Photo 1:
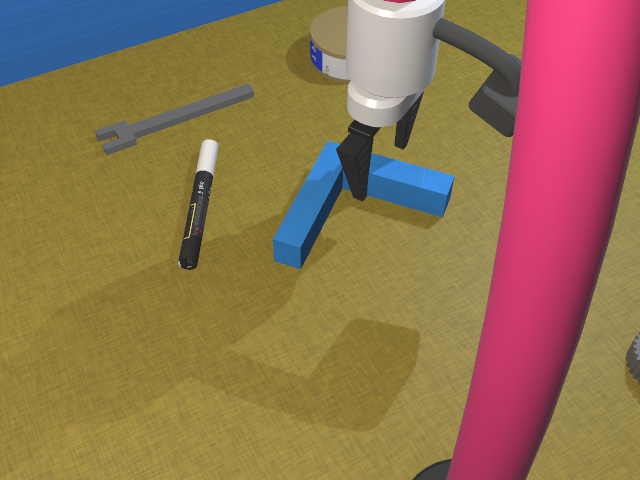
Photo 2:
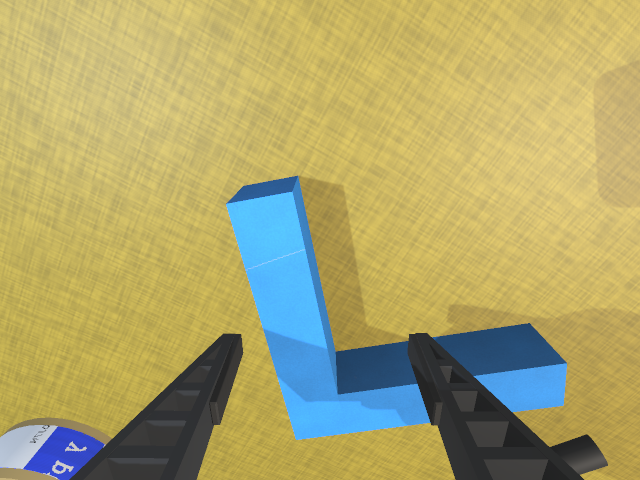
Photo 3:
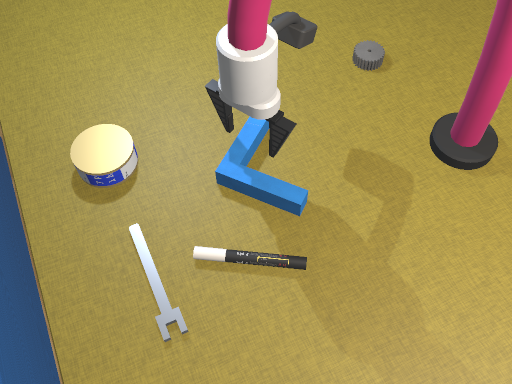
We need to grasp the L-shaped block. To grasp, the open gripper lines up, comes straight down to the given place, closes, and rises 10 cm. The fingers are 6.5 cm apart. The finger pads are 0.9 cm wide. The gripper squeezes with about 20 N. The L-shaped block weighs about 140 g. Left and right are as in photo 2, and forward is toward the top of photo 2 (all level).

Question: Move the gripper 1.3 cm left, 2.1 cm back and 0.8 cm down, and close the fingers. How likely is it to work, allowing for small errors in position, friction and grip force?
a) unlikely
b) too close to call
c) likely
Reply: b

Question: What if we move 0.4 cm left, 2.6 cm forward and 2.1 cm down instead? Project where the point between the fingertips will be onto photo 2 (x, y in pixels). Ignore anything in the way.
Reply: (316, 259)

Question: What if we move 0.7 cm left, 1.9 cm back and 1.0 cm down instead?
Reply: (309, 363)
